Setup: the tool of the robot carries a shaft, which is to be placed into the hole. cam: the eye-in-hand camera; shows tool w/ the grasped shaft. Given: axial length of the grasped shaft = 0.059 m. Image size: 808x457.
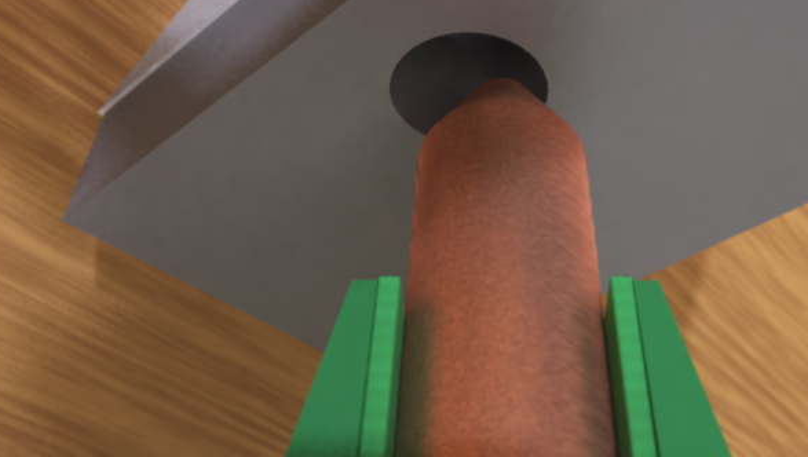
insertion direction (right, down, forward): [0.01, -0.73, 0.68]
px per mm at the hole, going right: 8.7
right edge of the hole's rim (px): x=548, y=93
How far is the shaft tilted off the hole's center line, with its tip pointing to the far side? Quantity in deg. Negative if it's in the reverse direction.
5
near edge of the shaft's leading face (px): x=501, y=77
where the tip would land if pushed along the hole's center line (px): x=500, y=91
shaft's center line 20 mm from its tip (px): x=502, y=231
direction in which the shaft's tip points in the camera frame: [0.00, -0.67, 0.74]
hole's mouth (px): x=468, y=92
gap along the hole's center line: 1.4 mm
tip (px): x=500, y=99
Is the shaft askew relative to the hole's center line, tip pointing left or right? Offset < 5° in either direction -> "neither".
neither
